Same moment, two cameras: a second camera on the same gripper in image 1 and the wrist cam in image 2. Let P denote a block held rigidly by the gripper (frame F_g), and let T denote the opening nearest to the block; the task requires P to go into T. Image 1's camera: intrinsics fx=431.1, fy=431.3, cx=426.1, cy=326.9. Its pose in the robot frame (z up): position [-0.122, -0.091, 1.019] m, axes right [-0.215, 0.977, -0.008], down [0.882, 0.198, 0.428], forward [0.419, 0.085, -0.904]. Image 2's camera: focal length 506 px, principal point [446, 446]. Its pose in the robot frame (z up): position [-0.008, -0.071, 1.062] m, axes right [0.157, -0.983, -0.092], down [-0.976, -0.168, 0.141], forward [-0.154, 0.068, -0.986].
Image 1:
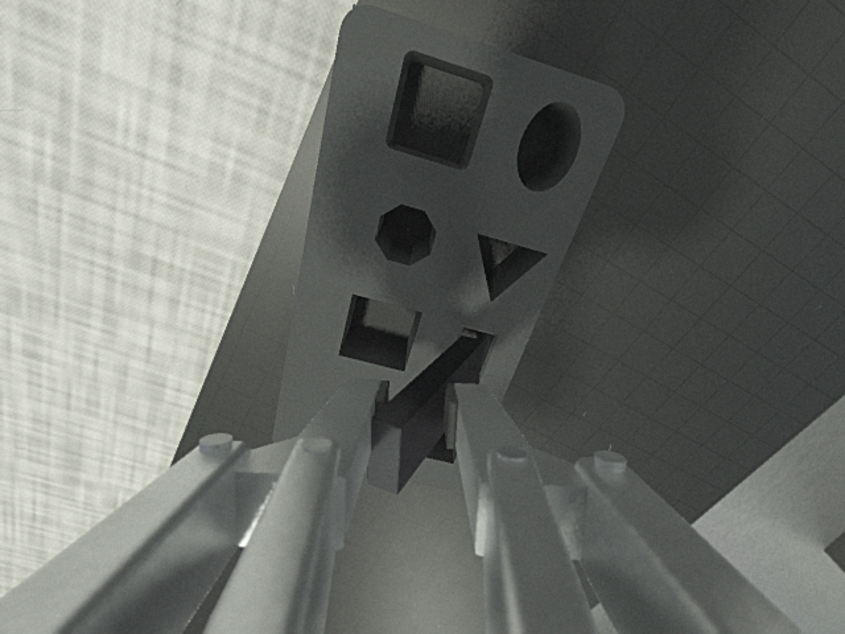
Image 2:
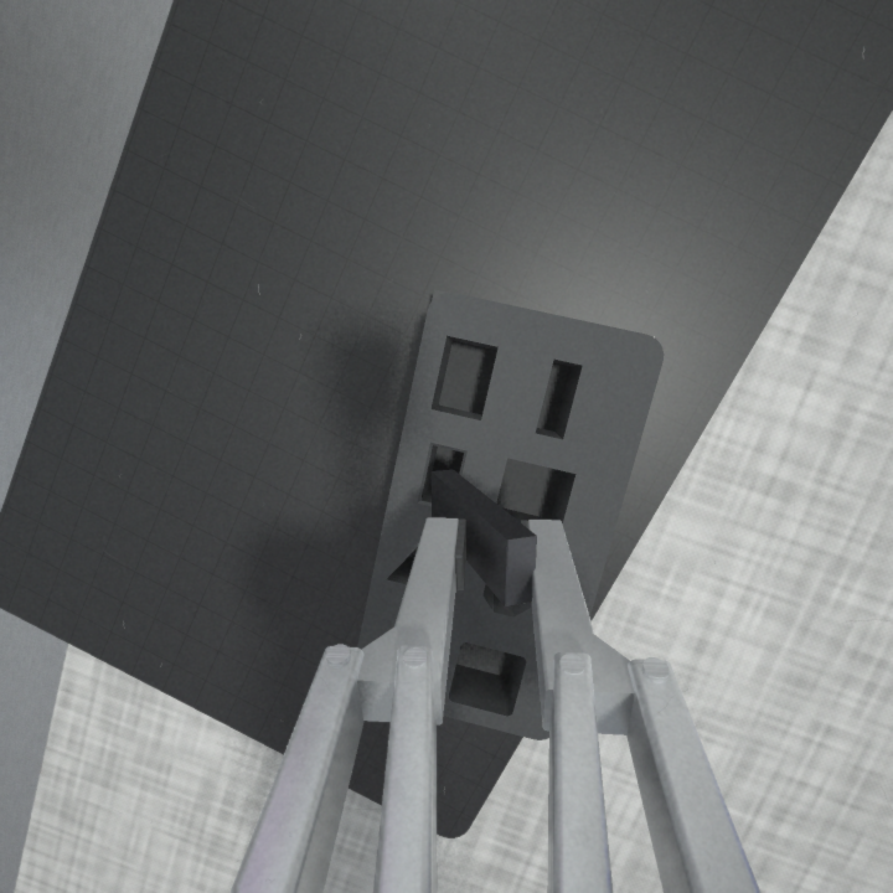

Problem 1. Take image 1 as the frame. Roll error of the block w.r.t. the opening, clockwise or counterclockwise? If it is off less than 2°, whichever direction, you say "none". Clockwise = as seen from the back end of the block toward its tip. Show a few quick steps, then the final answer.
Across its tip, its midline runs from [459, 358] to [481, 363]
Matched to the opening, that would run from [460, 356] to [480, 366]
So it's rolled about 13° counterclockwise
=> Counterclockwise

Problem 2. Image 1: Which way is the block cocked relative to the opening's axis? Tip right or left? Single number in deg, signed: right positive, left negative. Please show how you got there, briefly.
Tip at [470, 361]
50 mm back along its center line: [405, 433]
If it were straight, that would be at [488, 464]
The difference has a component of 76.3 px left
At about 4.1 px/mm, that's 76.3 / 4.1 = 18.6 mm
Its back end leans asin(18.6 / 50) = 22° that way, so its tip points right
=> 22

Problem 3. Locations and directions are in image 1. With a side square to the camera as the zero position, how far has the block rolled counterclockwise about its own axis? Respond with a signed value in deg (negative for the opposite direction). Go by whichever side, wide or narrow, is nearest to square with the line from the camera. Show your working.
Across its tip, its midline runs from [459, 358] to [481, 363]
Square to the camera, that would run from [462, 353] to [479, 368]
So it's rolled about 32° counterclockwise
=> 32

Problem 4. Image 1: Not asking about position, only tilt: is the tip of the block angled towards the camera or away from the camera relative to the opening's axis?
Away

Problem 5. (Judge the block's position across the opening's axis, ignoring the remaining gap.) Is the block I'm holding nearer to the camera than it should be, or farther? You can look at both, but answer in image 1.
It's nearer than it should be.
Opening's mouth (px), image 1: [470, 357]
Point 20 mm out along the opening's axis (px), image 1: [475, 387]
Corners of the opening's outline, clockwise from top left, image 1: [463, 328], [495, 336], [476, 385], [446, 377]
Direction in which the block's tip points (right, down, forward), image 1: [0.41, -0.29, 0.87]
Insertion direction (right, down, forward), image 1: [0.01, -0.43, 0.90]
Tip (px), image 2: [442, 494]
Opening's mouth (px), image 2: [442, 477]
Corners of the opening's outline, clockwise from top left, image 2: [432, 445], [464, 453], [451, 508], [420, 501]
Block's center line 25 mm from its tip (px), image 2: [467, 519]
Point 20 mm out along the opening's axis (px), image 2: [435, 489]
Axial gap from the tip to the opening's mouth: 9.7 mm
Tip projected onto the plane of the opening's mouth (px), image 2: [444, 487]
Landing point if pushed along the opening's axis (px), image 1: [468, 347]

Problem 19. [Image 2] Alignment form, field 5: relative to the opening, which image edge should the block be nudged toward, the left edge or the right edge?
Left edge
